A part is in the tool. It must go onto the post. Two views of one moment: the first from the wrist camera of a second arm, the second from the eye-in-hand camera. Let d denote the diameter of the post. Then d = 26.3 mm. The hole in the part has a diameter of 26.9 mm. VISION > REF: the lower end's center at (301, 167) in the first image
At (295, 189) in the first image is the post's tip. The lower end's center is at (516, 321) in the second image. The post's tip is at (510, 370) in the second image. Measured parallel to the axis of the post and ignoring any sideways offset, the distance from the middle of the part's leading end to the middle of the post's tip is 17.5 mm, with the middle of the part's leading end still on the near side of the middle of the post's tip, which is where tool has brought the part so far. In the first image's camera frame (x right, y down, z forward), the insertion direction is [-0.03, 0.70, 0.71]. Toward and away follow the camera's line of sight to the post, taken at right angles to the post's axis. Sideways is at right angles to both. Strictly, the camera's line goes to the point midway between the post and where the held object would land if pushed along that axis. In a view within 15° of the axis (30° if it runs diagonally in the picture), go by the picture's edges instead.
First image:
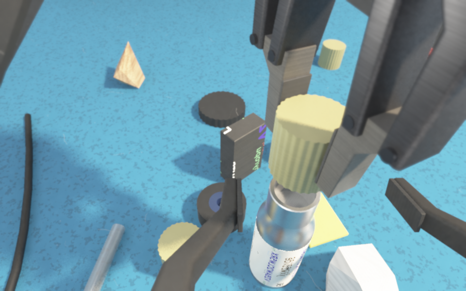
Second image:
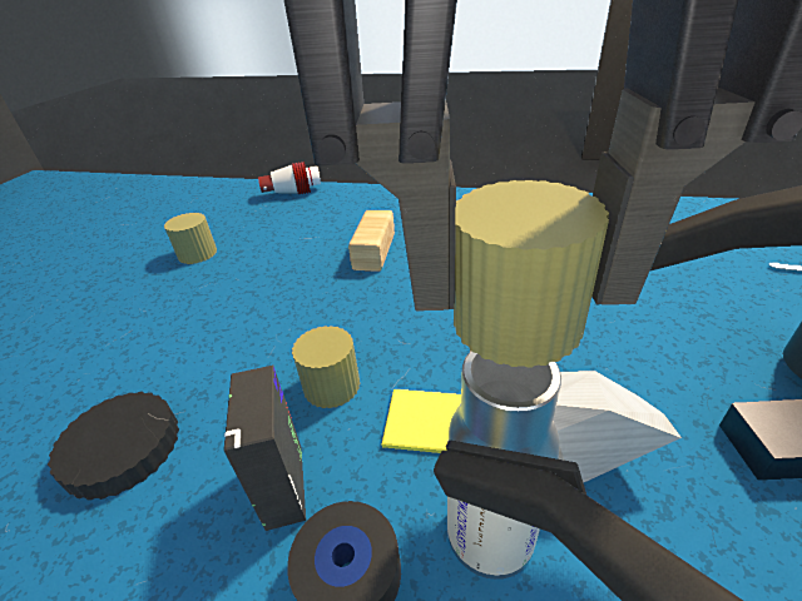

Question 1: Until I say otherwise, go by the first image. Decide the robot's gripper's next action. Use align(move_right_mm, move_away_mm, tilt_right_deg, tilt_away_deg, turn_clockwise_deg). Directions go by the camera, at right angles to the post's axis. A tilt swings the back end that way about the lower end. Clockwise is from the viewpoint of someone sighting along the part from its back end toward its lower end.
align(0.2, 0.0, 1, -1, 0)
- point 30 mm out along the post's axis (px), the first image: (307, 148)
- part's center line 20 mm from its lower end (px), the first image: (310, 135)
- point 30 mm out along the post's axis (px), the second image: (522, 279)
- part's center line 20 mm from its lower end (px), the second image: (523, 252)
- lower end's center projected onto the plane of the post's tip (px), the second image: (510, 371)
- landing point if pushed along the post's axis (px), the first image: (294, 189)
